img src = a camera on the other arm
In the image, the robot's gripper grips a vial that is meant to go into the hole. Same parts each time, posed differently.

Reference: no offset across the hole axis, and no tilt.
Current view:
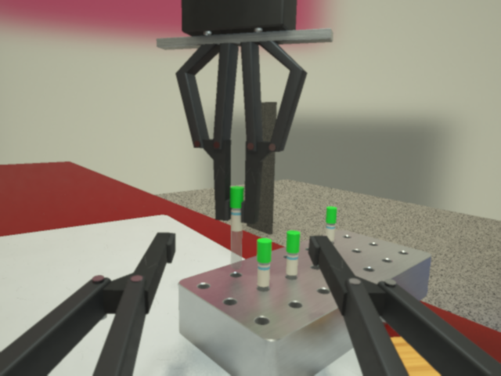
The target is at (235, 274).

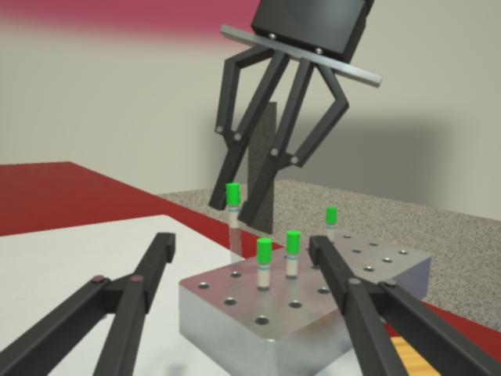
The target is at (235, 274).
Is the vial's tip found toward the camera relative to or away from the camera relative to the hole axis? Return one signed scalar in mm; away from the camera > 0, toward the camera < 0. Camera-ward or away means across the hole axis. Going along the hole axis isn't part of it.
1.3
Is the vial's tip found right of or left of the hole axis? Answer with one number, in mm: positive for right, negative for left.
0.4
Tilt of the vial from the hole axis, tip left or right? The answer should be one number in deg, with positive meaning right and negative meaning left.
3
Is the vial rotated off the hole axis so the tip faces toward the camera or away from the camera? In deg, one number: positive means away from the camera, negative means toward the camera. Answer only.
-1
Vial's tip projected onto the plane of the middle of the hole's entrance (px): (236, 274)

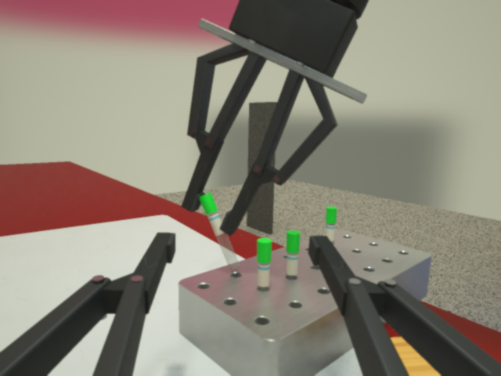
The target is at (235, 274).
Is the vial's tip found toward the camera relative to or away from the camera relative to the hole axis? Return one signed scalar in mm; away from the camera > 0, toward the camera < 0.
1.4
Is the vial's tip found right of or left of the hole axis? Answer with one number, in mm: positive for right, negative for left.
0.2
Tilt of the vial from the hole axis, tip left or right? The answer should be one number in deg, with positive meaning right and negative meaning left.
23
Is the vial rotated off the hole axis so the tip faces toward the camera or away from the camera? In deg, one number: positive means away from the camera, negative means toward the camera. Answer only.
-9
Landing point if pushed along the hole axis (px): (236, 274)

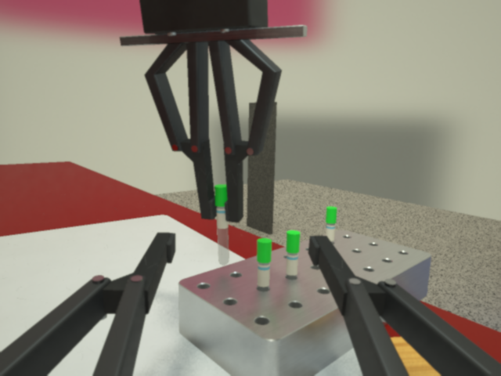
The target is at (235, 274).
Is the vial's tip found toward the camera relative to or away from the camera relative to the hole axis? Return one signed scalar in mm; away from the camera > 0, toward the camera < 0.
7.6
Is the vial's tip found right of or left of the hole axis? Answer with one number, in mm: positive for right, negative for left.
-9.2
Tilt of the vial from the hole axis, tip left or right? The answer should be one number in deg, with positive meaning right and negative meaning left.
2
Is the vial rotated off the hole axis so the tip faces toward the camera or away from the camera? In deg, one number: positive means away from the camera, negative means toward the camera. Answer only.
3
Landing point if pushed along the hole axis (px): (223, 270)

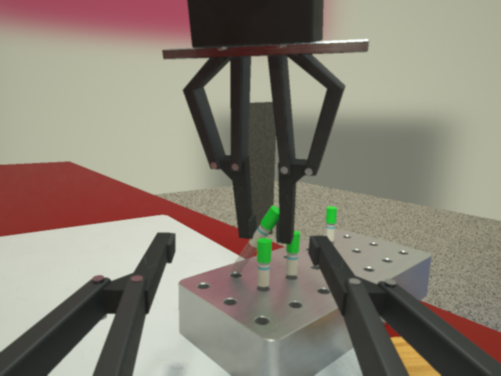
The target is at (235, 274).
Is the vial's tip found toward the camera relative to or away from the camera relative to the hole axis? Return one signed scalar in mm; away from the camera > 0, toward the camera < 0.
-0.2
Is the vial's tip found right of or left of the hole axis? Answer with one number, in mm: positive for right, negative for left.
-2.1
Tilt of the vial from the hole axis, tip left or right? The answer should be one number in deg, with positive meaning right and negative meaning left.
-29
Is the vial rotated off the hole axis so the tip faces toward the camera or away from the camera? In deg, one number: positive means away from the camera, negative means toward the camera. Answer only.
14
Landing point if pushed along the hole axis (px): (233, 275)

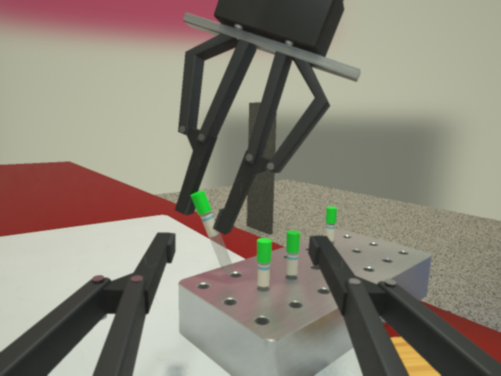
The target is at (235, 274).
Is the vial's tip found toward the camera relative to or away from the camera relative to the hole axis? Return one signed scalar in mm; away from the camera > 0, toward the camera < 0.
-13.2
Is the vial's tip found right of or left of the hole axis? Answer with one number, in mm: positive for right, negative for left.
-4.4
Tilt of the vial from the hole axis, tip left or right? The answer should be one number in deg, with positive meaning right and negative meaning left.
21
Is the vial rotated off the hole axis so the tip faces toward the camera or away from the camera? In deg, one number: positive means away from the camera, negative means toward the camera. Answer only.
-1
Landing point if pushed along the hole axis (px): (229, 282)

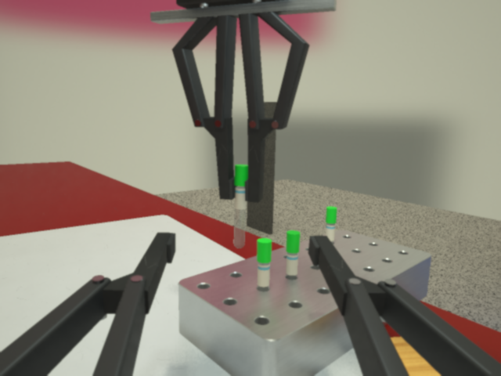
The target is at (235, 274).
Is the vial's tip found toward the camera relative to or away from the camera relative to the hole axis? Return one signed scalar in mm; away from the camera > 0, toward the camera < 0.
2.0
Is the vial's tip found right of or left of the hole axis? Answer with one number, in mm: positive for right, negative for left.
2.0
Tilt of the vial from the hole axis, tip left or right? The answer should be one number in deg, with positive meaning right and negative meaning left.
-1
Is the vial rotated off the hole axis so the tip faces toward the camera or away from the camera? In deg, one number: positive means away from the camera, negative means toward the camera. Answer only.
0
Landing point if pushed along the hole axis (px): (238, 273)

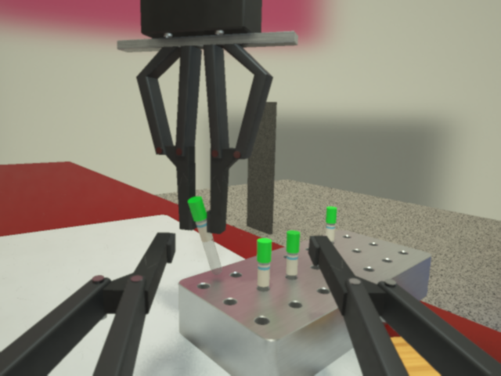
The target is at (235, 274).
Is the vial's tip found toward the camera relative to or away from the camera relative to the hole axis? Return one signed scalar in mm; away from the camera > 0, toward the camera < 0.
-2.6
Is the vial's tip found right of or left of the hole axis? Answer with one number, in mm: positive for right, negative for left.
-13.3
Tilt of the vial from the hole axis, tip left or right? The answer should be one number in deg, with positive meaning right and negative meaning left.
14
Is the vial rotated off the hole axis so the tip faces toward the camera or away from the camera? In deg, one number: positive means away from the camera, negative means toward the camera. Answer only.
12
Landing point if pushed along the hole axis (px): (217, 276)
